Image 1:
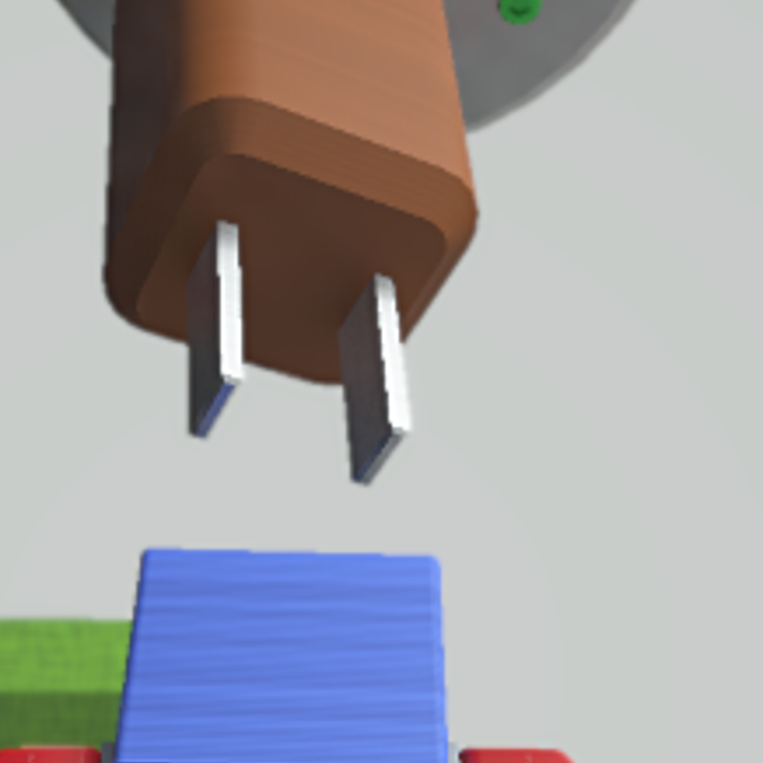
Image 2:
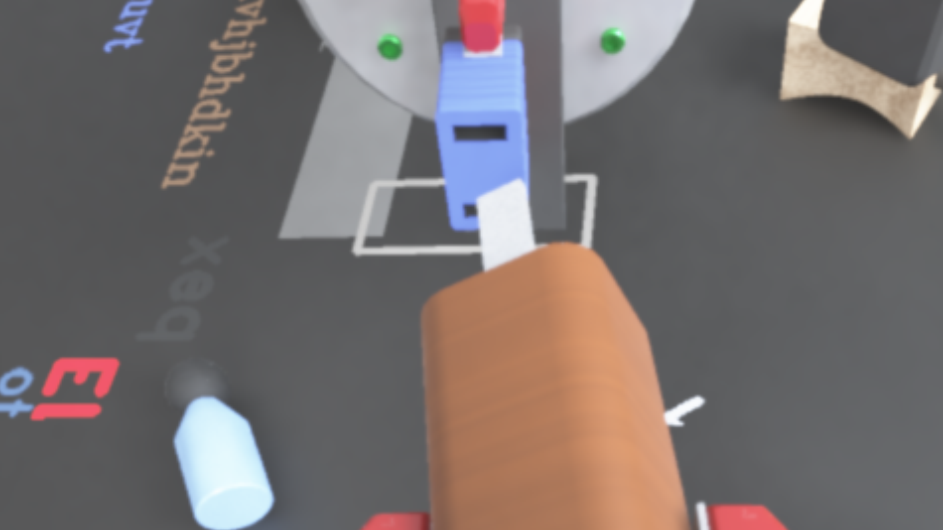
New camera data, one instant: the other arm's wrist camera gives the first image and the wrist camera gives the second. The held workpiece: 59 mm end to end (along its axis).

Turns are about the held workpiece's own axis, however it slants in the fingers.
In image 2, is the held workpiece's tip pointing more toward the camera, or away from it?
away

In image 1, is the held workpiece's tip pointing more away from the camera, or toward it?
toward

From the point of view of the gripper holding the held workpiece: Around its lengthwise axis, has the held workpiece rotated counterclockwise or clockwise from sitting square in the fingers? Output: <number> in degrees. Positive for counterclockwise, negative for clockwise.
24

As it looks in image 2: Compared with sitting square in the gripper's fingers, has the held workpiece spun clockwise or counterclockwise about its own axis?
counterclockwise
